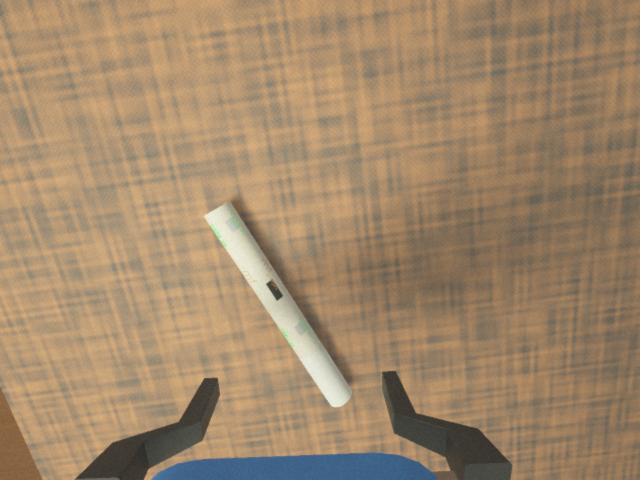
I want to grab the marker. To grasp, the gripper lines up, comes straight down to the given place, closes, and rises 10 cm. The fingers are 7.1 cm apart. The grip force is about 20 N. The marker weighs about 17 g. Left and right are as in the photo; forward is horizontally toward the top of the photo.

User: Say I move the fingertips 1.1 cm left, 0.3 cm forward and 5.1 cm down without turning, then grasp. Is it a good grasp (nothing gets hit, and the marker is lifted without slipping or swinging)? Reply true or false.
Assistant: false

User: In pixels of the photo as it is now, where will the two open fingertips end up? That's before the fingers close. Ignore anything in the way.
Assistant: (223, 321) and (346, 317)

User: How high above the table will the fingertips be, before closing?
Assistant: 1.5 cm

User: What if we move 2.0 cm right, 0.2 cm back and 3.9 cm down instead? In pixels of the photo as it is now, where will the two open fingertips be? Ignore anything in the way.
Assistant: (275, 341) and (405, 336)

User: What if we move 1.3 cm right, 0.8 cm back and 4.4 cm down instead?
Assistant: (264, 346) and (390, 341)
